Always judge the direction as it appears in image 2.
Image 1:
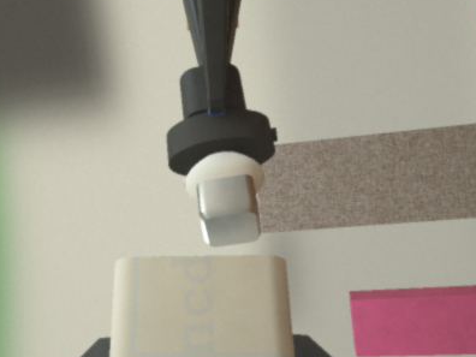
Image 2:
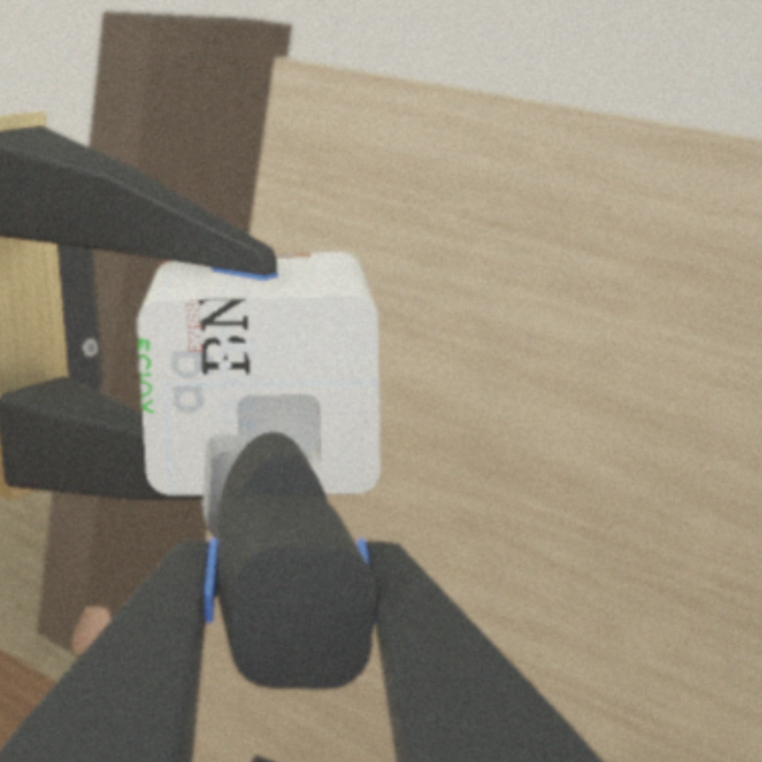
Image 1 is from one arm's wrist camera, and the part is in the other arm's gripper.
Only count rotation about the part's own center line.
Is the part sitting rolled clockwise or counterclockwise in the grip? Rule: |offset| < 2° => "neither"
Clockwise
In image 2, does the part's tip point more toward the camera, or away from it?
Away
